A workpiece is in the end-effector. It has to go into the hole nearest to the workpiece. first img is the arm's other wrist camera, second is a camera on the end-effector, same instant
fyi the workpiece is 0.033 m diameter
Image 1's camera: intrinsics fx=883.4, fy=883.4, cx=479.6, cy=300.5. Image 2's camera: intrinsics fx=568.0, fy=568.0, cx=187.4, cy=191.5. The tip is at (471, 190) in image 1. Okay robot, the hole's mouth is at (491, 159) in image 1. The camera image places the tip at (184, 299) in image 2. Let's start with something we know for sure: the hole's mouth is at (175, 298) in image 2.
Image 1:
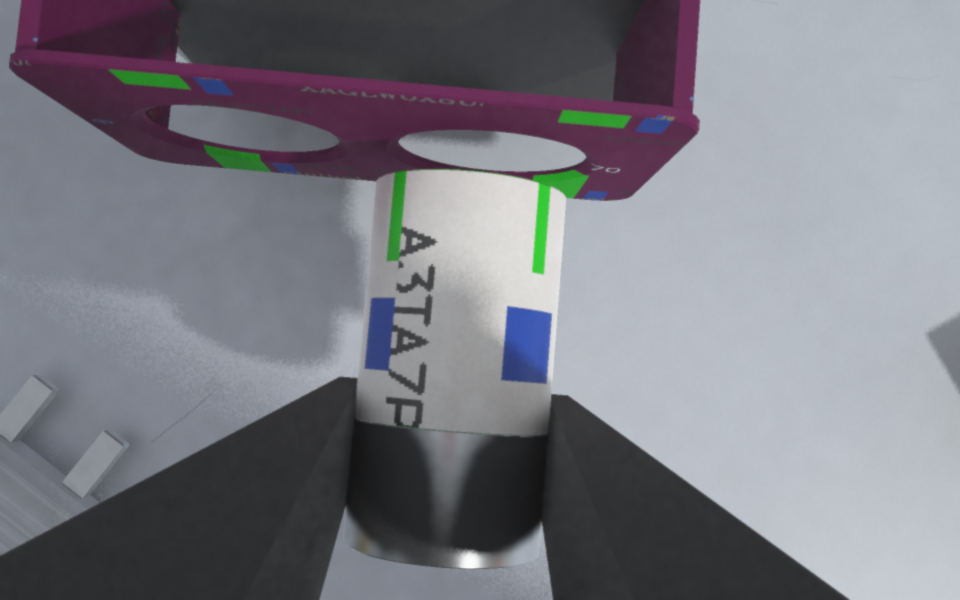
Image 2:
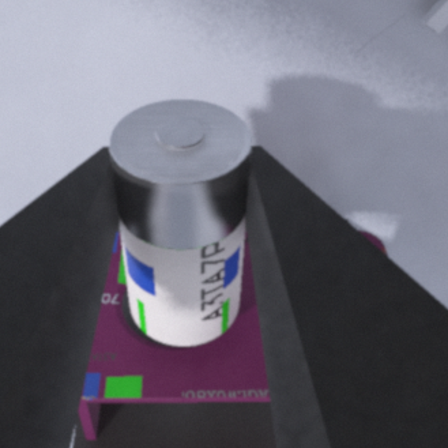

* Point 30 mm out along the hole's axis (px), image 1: (477, 323)
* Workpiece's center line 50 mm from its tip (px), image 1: (446, 481)
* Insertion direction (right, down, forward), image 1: [0.08, -0.99, 0.07]
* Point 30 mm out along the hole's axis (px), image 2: (172, 232)
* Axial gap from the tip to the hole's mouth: 0.73 cm
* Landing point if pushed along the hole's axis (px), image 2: (185, 314)
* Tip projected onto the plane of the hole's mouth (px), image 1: (474, 149)
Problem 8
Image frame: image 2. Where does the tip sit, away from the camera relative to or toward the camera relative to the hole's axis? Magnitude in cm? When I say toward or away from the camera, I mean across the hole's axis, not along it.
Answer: Toward, 0.63 cm
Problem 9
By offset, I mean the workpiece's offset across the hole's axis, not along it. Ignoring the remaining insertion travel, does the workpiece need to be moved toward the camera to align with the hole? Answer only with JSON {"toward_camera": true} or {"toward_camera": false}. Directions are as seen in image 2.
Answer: {"toward_camera": false}
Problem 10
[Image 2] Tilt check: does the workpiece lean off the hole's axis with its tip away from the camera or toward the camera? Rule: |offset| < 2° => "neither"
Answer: neither
